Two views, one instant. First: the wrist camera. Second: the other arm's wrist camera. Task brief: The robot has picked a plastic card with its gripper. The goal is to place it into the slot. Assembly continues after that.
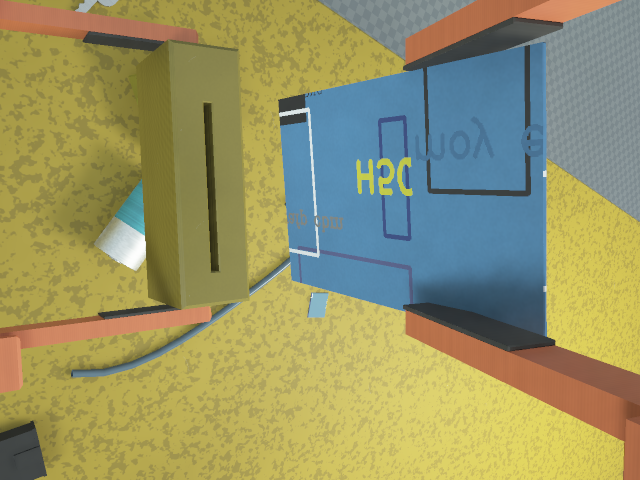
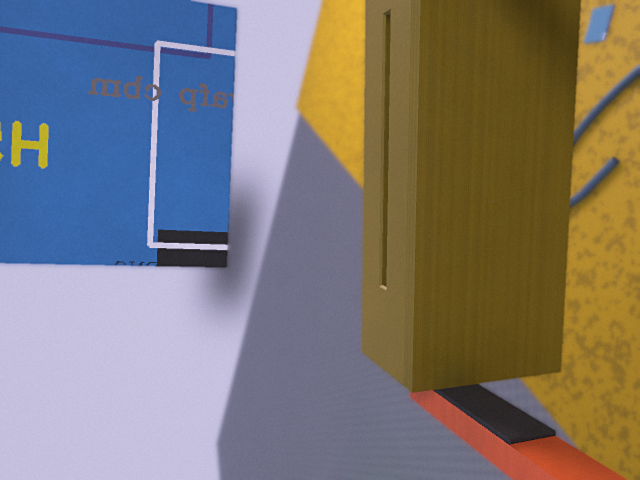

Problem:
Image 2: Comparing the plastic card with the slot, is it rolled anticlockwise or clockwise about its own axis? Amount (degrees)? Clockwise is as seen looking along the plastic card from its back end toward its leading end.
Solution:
4.7° anticlockwise
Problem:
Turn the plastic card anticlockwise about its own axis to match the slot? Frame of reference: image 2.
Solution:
no
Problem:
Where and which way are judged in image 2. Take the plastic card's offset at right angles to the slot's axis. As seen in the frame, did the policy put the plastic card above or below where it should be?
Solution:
Above
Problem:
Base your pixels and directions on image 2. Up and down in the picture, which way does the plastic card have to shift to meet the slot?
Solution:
Down
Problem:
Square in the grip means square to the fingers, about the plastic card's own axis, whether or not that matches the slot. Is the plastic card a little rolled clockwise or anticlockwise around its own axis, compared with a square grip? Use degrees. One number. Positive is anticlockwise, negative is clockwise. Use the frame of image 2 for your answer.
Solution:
4.7
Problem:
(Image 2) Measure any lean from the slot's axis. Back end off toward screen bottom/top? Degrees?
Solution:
Toward screen top, 3.8°
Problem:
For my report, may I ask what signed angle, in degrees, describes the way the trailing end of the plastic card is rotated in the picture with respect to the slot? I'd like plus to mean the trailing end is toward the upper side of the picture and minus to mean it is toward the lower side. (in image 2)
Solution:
+3.8°
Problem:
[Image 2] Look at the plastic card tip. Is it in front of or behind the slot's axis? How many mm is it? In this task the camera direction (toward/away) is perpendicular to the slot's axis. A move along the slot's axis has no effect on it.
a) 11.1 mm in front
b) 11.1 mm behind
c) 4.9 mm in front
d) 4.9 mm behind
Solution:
b
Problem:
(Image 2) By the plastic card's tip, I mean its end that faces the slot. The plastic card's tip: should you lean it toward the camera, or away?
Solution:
away
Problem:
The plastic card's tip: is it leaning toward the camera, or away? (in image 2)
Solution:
toward
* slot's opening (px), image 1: (211, 187)
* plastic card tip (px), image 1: (285, 192)
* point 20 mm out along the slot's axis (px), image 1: (237, 183)
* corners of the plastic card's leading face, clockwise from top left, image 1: (278, 104), (280, 104), (293, 275), (290, 275)
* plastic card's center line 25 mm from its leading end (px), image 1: (336, 194)
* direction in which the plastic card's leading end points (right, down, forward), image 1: [-0.59, -0.09, 0.81]
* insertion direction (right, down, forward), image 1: [-0.56, -0.02, 0.83]
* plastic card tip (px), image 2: (232, 138)
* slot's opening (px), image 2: (384, 153)
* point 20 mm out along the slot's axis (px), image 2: (291, 152)
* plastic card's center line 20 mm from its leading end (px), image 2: (130, 129)
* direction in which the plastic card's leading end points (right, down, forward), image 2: [0.95, 0.04, 0.30]
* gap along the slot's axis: 29.8 mm
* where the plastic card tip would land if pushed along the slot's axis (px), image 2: (364, 141)
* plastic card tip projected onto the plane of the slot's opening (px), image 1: (242, 196)
